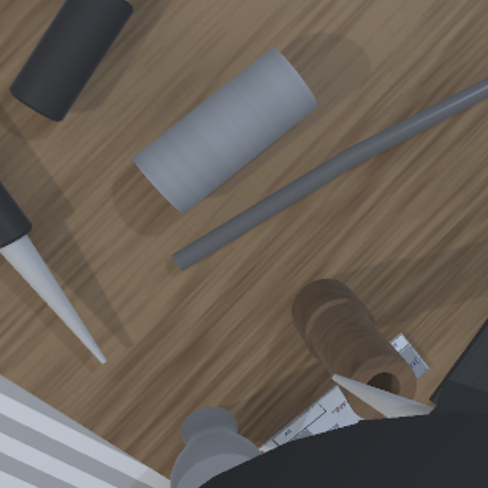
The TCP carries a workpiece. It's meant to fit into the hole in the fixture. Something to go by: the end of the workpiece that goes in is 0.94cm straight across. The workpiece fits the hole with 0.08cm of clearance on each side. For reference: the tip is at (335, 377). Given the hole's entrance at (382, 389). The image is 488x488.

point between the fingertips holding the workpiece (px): (461, 434)
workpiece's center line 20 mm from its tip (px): (374, 397)
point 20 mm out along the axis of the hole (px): (404, 418)
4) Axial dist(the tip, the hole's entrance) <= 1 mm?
yes
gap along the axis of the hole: 0.04 cm
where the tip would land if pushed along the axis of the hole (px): (334, 376)
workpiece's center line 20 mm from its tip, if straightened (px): (353, 406)
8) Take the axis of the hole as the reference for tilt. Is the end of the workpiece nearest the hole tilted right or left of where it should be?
left
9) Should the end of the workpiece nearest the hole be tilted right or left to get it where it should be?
right
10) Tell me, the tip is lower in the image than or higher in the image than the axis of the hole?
higher
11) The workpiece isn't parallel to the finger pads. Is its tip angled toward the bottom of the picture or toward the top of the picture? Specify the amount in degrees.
9 degrees down
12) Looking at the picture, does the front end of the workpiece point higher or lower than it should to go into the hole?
lower
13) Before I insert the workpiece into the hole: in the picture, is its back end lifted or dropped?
Lifted
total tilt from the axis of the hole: 18 degrees
